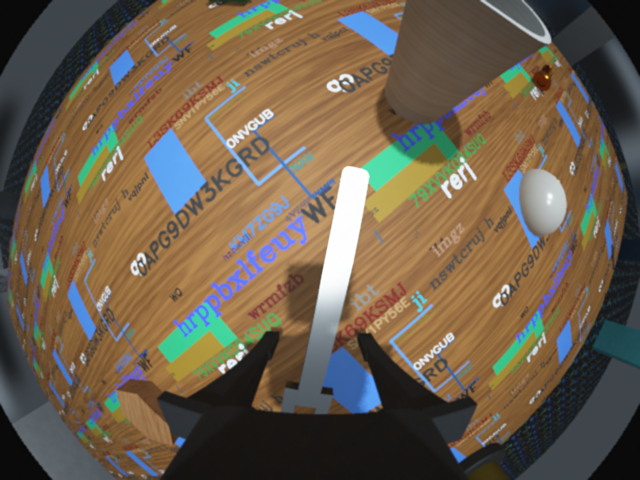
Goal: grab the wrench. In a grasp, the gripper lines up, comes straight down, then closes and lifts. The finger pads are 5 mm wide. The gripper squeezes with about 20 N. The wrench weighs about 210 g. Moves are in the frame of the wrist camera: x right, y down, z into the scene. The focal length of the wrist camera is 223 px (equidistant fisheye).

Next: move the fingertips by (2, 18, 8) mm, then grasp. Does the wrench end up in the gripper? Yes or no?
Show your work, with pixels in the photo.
Open fingertips: (286, 354) and (357, 355)
Their height above the table: 5 mm
Way in: clear.
The fingers overlap it by 4 mm from their tips.
Width at the pads: 15 mm
Once gripped, the pads press on it about 10° from head-on.
Weight: about 210 g
Center of mass: (323, 330), 19 mm horizontally from the middle of where it's gripped
The pads can hold that.
Answer: Yes

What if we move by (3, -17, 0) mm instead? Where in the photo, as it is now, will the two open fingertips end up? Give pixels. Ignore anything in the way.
(284, 307) and (364, 308)
